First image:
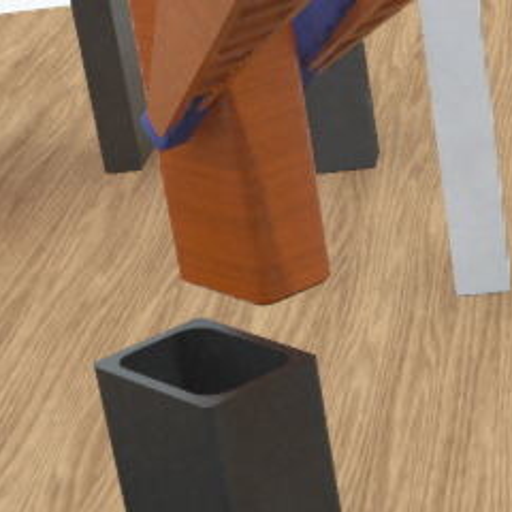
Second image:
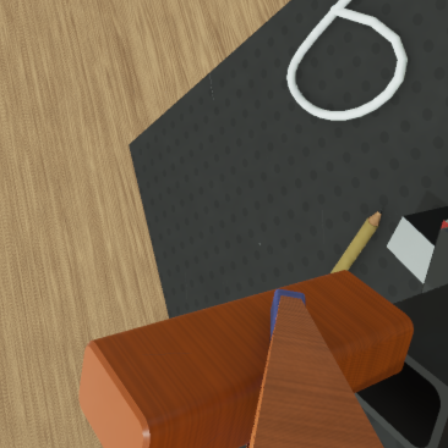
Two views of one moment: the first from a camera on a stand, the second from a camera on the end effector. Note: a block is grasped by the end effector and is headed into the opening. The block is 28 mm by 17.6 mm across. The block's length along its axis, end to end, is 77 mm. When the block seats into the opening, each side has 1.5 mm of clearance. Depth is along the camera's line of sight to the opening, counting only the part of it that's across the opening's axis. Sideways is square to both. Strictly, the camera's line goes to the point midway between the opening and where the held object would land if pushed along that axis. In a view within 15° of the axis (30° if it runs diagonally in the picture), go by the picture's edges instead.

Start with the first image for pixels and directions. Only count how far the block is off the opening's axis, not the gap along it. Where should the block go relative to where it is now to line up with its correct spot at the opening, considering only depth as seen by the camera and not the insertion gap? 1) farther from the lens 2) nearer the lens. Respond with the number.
2
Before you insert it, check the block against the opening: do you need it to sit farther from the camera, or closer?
Closer
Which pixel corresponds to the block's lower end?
(255, 279)
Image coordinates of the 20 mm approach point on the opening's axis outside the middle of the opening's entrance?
(183, 255)
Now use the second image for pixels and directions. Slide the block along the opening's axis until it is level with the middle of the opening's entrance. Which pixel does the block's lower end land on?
(387, 312)
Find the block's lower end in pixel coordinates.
(370, 318)
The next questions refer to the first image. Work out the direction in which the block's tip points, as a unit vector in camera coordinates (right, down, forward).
[0.14, 0.87, 0.47]
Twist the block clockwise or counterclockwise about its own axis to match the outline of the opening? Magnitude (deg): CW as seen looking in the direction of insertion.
Counterclockwise, 1 deg
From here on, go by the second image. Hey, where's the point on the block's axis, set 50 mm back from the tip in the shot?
(222, 373)
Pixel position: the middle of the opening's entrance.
(391, 387)
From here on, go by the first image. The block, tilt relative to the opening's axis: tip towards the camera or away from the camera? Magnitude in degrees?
0 deg
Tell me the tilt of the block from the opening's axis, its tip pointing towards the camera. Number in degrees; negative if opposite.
0
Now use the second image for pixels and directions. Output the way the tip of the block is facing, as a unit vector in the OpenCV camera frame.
[0.76, -0.03, 0.64]
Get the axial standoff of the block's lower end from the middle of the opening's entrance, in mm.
6.9 mm
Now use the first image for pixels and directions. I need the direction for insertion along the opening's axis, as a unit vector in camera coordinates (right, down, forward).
[0.15, 0.87, 0.47]
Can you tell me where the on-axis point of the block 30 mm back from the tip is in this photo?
(228, 122)
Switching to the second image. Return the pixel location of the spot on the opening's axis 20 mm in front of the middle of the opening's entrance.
(341, 412)
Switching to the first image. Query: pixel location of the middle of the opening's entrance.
(203, 360)
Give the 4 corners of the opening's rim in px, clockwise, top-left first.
(108, 362), (197, 323), (301, 358), (209, 400)
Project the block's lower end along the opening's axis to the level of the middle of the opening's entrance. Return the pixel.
(261, 313)
